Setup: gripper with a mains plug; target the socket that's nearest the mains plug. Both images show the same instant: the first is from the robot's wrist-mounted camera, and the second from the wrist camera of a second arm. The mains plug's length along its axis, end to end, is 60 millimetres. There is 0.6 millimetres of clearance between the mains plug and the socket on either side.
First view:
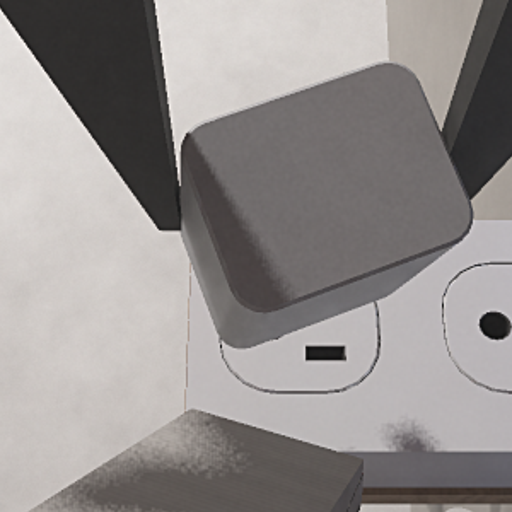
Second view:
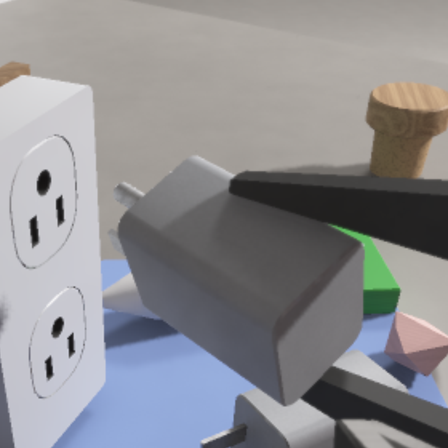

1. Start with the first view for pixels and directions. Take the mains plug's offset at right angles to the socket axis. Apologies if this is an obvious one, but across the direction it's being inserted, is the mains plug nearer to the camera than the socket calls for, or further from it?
nearer
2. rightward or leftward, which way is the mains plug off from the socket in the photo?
leftward
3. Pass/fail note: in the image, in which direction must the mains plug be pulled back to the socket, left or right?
Right
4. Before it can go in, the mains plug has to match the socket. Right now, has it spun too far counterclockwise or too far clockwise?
counterclockwise
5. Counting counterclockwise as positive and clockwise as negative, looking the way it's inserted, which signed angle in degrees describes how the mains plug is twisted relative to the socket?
22°
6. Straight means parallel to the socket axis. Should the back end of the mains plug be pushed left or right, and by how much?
Left, 6°
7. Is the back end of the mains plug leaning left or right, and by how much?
Right, 6°
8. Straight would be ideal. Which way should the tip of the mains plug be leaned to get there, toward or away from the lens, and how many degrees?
Toward the lens, 20°
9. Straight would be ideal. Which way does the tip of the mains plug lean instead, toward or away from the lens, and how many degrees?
Away from the lens, 20°
